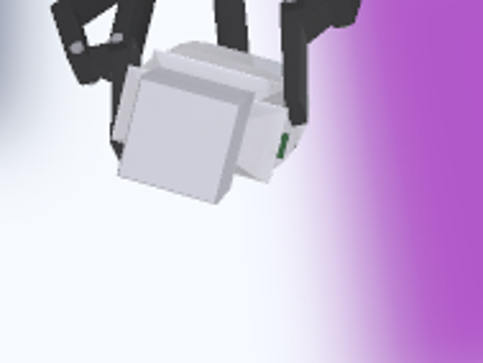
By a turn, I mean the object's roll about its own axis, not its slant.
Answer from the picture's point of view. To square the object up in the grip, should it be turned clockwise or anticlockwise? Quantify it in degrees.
28 degrees anticlockwise

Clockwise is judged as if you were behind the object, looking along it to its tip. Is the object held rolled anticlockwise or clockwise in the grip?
anticlockwise

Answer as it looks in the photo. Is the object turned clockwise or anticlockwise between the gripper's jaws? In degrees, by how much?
28 degrees clockwise

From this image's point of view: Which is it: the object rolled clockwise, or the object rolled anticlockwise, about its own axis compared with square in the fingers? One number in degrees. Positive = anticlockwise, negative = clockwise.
-28
